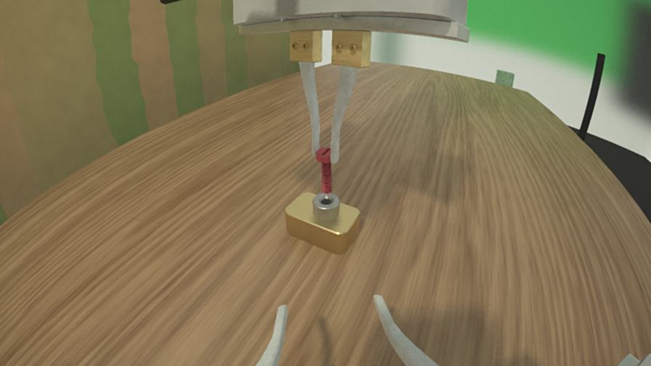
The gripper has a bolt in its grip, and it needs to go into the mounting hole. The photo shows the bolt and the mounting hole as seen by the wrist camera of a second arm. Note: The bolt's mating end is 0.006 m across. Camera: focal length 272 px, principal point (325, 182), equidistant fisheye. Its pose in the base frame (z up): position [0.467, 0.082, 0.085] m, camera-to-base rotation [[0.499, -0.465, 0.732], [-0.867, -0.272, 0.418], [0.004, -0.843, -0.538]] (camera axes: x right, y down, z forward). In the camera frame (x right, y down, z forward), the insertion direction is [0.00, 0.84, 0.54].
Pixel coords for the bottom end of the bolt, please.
(327, 191)
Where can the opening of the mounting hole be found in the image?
(326, 200)
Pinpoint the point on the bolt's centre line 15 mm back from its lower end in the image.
(326, 171)
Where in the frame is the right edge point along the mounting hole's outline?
(331, 200)
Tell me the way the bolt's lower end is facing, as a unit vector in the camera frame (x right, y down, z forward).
[0.03, 0.79, 0.61]
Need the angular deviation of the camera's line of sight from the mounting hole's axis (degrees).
54
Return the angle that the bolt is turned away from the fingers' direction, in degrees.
7
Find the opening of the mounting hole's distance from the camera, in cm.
17.4 cm
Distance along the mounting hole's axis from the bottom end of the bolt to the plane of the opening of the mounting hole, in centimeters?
0.8 cm
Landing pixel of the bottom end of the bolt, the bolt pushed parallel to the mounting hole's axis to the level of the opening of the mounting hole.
(327, 201)
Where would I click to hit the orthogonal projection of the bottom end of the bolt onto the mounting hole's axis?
(326, 189)
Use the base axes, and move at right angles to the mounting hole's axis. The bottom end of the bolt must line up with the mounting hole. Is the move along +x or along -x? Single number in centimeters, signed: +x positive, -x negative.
+0.1
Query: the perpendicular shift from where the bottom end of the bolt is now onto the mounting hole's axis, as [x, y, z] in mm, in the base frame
[1.2, 1.3, 0.0]
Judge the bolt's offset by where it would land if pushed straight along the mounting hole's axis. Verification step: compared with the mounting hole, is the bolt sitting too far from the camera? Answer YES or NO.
NO
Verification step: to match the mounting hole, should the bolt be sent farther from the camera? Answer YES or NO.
YES
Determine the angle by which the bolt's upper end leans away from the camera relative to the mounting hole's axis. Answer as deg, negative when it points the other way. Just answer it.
-5
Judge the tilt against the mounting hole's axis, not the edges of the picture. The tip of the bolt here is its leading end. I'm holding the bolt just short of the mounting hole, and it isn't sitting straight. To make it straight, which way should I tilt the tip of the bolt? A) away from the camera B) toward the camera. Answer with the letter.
B
